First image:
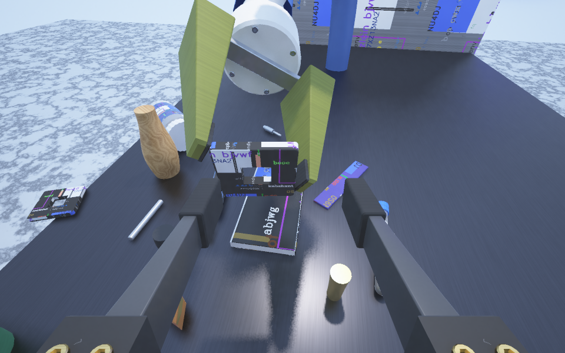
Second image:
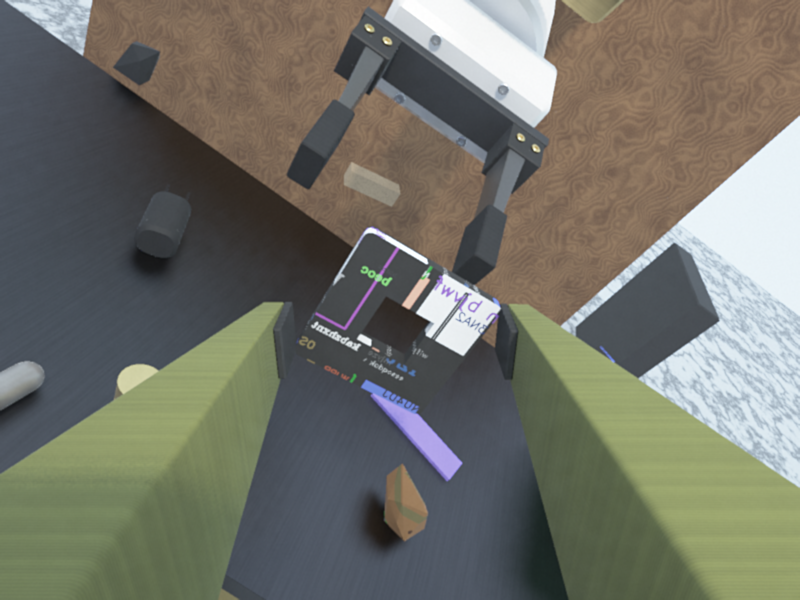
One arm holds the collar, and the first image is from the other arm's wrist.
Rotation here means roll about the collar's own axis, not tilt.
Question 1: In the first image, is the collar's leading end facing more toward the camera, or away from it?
Toward
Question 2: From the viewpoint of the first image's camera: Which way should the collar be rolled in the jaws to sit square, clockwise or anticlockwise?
Clockwise
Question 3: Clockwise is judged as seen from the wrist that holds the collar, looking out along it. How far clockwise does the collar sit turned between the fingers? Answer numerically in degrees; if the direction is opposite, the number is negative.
+31
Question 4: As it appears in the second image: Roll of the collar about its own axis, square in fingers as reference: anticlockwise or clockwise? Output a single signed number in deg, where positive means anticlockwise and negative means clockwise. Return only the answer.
-31
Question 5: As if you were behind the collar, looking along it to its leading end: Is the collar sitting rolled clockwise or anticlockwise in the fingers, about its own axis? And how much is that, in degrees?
31 degrees clockwise
